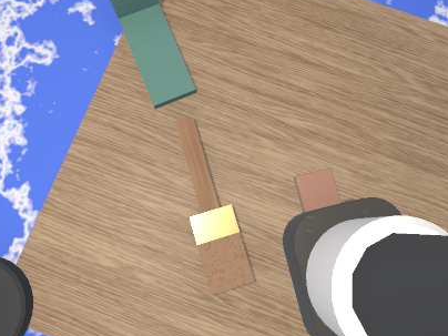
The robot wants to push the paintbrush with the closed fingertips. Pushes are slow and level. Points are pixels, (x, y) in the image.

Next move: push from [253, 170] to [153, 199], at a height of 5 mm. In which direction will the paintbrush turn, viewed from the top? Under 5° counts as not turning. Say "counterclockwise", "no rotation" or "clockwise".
counterclockwise
